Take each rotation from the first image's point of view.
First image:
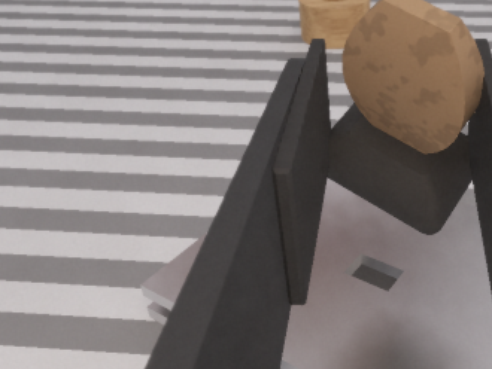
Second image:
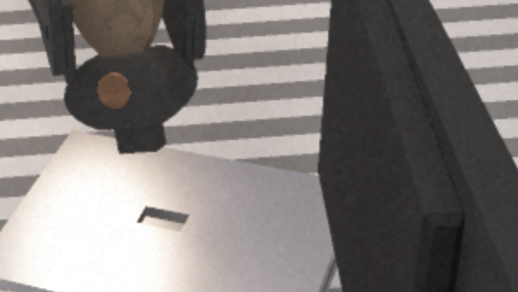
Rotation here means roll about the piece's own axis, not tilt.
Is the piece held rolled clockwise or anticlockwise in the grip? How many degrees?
Clockwise, 31°
